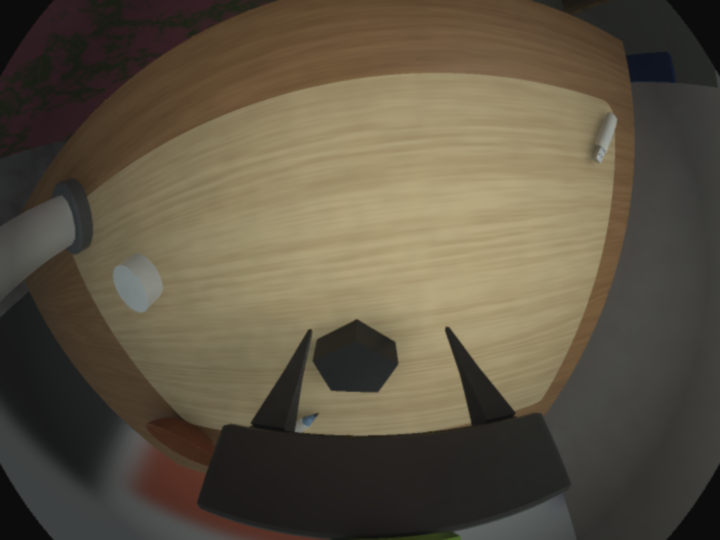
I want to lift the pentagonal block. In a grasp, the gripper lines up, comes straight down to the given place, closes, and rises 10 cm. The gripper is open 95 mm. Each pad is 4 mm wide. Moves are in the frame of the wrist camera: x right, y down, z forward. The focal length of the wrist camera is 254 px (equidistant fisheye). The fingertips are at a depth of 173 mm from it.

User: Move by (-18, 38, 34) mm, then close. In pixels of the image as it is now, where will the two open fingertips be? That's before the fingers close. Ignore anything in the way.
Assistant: (301, 362) and (410, 362)

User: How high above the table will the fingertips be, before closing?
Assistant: 22 mm

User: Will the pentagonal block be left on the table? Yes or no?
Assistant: No
